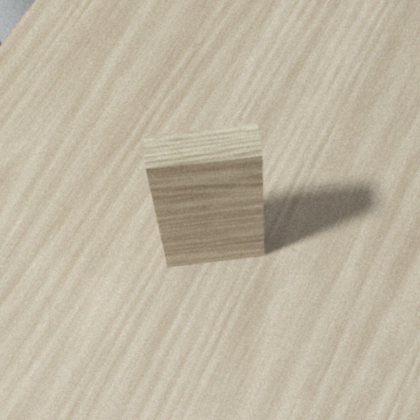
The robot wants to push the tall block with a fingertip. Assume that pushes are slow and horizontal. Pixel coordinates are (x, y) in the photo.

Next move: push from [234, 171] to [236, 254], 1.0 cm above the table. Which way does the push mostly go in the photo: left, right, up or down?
down

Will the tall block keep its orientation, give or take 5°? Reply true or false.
false
